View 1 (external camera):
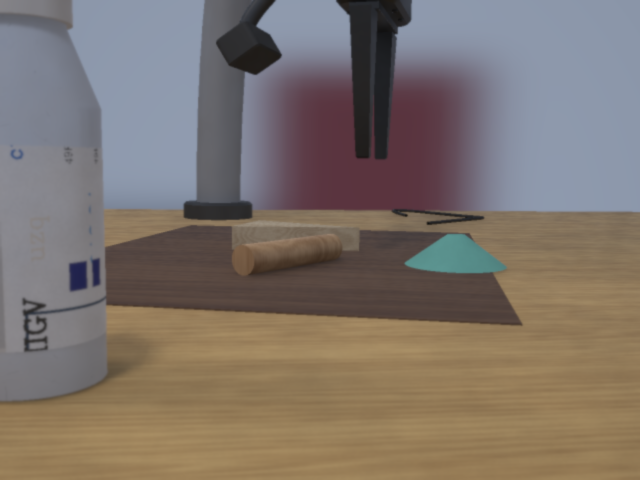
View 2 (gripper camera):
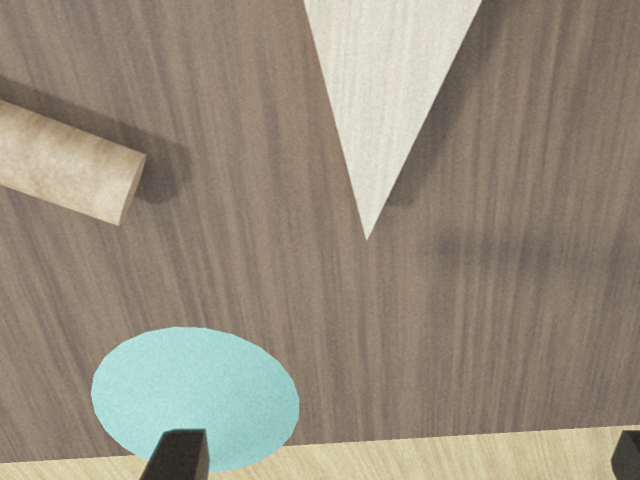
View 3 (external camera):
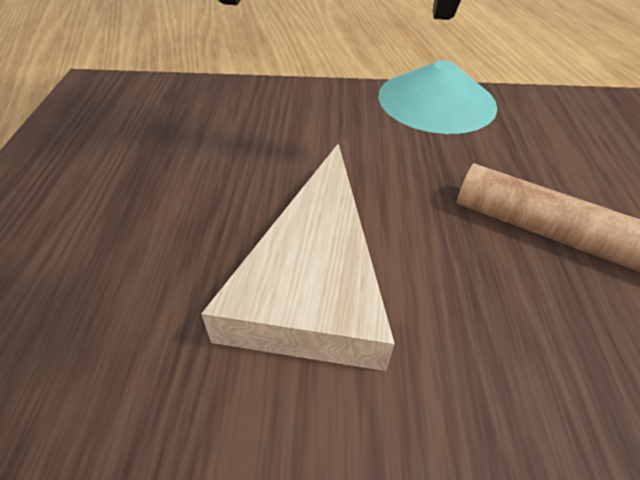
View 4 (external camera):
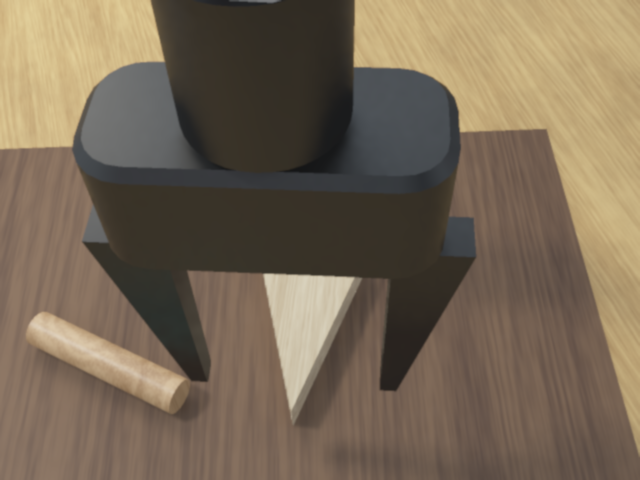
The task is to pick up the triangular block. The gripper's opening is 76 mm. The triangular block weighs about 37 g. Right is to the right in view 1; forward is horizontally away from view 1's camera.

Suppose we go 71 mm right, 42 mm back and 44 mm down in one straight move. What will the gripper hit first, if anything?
Nothing
